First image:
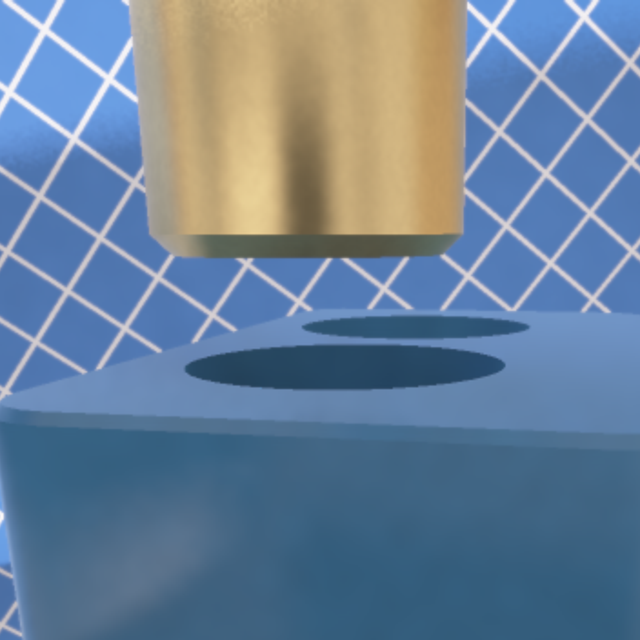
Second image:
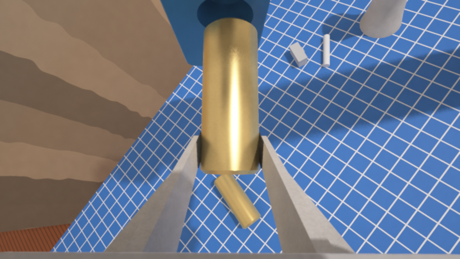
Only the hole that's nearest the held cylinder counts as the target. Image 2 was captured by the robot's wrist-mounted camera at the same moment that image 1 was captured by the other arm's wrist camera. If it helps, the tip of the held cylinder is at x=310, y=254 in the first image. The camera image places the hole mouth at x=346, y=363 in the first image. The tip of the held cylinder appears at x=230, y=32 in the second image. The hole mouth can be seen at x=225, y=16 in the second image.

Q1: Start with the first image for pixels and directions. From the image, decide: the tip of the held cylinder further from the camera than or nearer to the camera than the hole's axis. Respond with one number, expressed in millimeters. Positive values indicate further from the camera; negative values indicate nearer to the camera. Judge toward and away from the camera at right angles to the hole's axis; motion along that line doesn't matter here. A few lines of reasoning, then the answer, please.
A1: The first image: tip at x=310, y=254, hole at x=346, y=363
The second image: tip at x=230, y=32, hole at x=225, y=16
Let g be the gap along the axis, d the offset away from the first image's camera, and s the offset to the right in the first image
s ≈ -3.4 mm
In the first image it looks 10.9 mm out along the axis: 0.99 g + 0.14 d = 10.9
In the second image it looks 8.2 mm out along the axis: 0.81 g + 0.56 d + 0.18 s = 8.2
Solving: g = 11.0 mm, d = -0.2 mm
Answer: -0.2
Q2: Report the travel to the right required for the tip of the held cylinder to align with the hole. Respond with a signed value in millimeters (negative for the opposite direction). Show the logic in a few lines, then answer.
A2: Tip at x=310, y=254, hole at x=346, y=363
Gap along the axis ≈ 11.1 mm
Pushed straight in, it lands at x=314, y=364
Its miss has a component of 32.7 px to the left
Scale that way ≈ 9.48 px/mm
Offset = 32.7 / 9.48 = 3.4 mm
Answer: 3.4
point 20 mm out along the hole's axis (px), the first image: x=341, y=160
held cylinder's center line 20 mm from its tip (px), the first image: x=302, y=33
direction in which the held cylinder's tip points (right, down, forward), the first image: [0.00, 0.95, 0.31]
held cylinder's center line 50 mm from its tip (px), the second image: x=230, y=116
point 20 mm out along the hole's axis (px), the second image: x=224, y=47
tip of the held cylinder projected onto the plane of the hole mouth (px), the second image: x=230, y=15
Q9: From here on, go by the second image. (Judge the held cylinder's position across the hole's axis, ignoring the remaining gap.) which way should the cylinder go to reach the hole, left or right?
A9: left
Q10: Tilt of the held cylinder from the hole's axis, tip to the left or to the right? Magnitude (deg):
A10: 0 deg
